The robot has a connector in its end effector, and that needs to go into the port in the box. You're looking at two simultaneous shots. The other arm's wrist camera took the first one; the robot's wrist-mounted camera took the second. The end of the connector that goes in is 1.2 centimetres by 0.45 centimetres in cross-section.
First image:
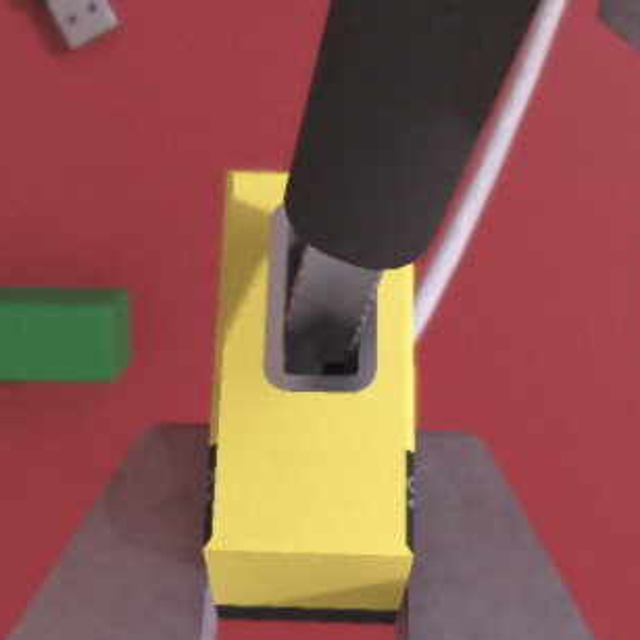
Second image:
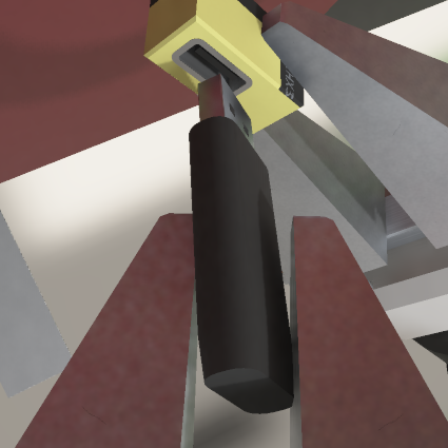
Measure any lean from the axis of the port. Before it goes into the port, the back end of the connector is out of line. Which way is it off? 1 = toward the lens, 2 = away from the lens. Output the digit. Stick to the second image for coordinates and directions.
1
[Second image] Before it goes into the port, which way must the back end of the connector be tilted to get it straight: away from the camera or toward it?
The back end must be tilted 7° away from the camera.
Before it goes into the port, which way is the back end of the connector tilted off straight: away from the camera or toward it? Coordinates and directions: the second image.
The back end is tilted 7° toward the camera.
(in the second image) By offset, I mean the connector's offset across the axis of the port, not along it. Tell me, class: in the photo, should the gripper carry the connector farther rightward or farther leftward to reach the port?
It should carry it farther leftward.
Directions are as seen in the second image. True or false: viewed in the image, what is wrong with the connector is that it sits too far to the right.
True
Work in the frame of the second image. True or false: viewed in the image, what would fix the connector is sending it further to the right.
False
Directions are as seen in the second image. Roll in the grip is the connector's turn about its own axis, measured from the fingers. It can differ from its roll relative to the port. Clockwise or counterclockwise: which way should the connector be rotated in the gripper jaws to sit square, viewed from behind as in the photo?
Clockwise
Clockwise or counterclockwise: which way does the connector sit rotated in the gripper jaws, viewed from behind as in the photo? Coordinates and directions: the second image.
Counterclockwise
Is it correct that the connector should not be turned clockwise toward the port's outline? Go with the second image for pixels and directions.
Yes
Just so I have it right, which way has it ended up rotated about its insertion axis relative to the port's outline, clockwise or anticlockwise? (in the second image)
Clockwise
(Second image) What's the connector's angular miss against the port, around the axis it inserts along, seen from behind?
17 degrees clockwise
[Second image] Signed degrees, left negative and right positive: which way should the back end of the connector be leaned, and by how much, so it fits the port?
-5°
